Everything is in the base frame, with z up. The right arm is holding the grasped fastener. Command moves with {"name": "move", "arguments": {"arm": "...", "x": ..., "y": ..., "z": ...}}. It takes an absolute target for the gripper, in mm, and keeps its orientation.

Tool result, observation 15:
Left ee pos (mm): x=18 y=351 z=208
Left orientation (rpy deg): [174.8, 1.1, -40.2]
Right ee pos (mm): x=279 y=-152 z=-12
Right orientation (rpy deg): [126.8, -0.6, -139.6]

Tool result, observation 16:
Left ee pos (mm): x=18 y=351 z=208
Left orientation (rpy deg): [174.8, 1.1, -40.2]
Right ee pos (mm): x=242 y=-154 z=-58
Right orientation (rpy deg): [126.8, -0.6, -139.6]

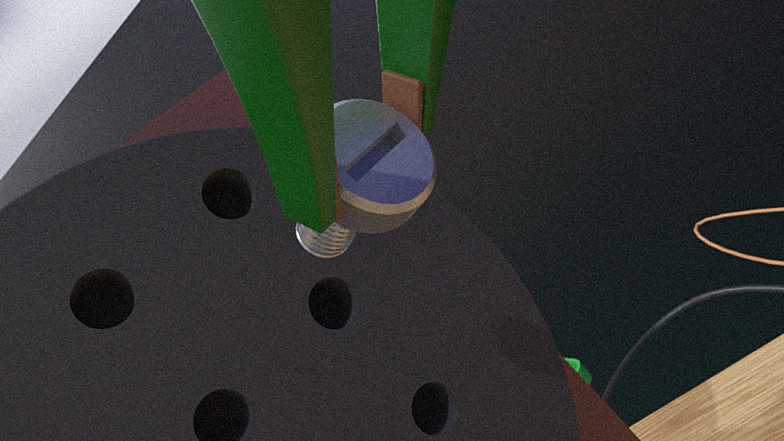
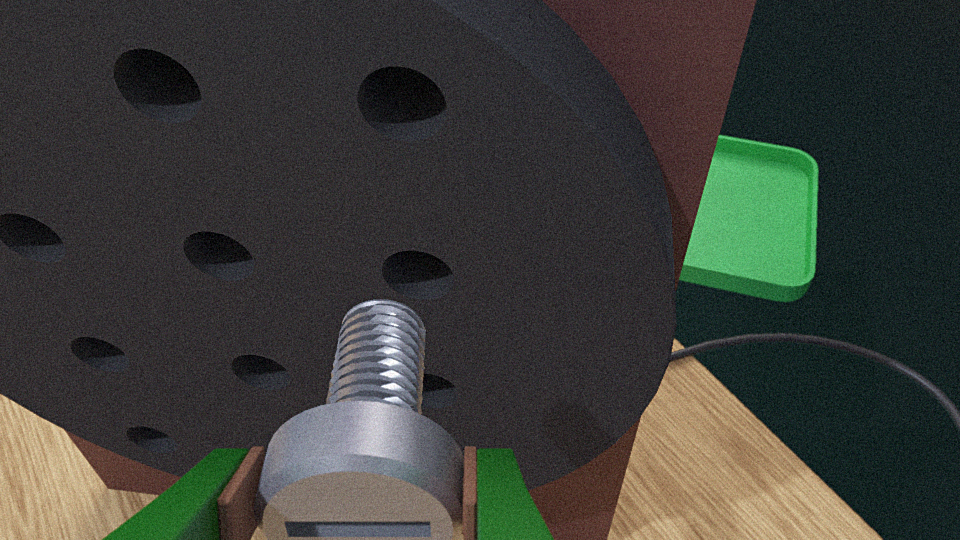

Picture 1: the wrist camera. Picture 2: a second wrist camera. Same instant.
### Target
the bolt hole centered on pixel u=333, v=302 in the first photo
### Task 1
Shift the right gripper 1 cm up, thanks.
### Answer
{"name": "move", "arguments": {"arm": "right", "x": 242, "y": -154, "z": -48}}
